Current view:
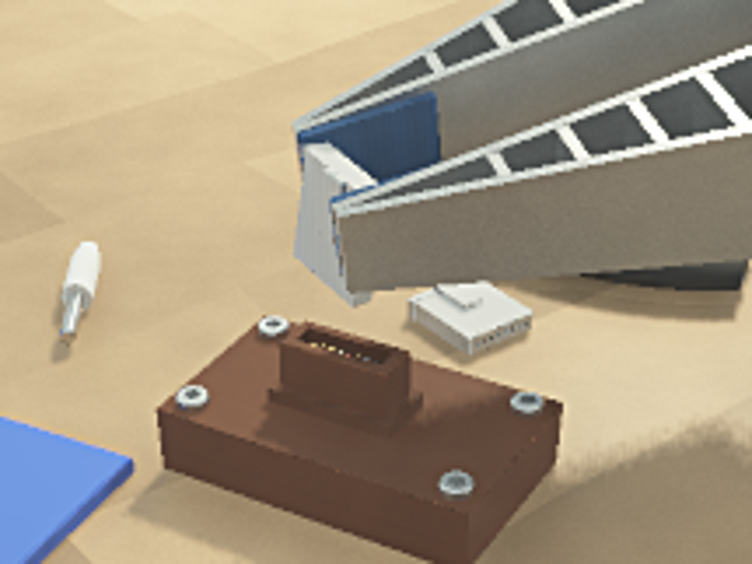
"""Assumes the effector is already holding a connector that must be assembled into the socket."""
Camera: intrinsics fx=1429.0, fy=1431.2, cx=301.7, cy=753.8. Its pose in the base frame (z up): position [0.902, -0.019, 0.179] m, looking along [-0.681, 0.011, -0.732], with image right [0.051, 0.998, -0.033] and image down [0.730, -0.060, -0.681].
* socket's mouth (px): (344, 346)
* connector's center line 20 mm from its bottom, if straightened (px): (329, 177)
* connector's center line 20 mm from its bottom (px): (346, 183)

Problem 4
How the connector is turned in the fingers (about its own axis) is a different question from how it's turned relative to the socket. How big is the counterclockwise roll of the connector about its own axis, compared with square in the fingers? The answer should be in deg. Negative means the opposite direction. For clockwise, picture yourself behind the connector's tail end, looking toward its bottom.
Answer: +21
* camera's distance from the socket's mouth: 29.3 cm

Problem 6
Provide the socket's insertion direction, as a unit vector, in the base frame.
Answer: [0.00, 0.00, -1.00]
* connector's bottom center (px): (331, 279)

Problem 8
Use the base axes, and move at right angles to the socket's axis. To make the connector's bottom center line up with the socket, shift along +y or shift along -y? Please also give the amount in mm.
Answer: +y, 2.2 mm

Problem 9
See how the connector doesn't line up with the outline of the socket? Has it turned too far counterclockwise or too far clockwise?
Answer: clockwise

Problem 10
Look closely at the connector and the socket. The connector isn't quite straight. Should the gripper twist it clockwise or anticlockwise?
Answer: anticlockwise
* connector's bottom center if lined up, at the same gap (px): (343, 285)

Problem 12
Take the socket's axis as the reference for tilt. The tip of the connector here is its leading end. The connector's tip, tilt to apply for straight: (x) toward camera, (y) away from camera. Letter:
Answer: x

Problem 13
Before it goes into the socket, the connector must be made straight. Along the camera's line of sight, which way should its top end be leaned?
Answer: Away from the camera

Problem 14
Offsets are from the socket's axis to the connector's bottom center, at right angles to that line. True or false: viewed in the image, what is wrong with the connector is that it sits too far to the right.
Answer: False

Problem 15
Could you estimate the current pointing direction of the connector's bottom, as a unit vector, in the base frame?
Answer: [-0.10, -0.15, -0.98]

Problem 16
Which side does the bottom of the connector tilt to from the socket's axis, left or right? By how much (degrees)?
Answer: left, 9°

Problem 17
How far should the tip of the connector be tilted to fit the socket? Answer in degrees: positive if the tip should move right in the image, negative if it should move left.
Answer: +9°
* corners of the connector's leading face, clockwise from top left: (292, 256), (310, 250), (370, 302), (352, 309)
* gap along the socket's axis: 13.0 mm

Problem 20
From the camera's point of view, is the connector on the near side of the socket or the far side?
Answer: The far side.
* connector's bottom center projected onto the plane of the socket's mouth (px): (332, 339)
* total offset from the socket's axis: 3.4 mm
